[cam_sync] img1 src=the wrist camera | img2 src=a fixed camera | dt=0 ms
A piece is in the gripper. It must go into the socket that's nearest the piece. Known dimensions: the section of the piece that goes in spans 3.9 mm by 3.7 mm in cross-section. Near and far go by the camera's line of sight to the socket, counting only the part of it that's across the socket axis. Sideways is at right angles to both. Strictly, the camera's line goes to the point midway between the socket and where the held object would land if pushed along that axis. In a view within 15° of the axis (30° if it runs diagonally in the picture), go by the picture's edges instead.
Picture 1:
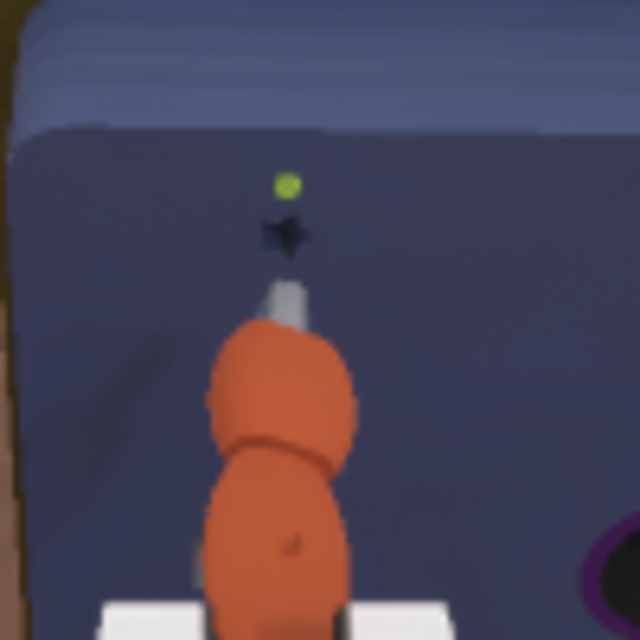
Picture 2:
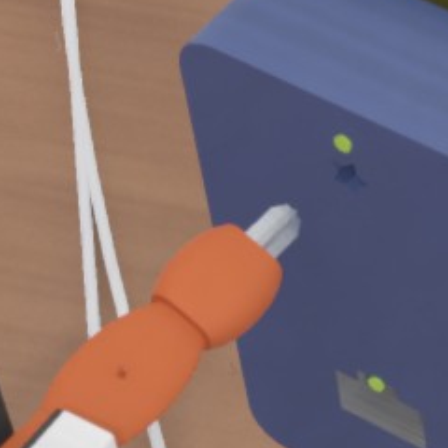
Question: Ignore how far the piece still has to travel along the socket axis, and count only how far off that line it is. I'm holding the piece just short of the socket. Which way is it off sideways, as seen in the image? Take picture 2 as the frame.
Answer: Left.

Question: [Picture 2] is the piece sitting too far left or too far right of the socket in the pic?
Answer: too far left

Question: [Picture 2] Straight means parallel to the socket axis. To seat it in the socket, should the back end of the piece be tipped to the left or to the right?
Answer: right

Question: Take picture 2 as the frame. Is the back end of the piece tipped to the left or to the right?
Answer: left

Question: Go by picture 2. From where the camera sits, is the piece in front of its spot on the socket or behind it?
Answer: in front

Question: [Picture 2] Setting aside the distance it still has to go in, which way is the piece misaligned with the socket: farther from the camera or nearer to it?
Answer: Nearer

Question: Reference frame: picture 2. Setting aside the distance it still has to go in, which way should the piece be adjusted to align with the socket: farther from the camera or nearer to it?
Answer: Farther

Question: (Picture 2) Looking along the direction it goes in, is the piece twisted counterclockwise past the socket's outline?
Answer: No.
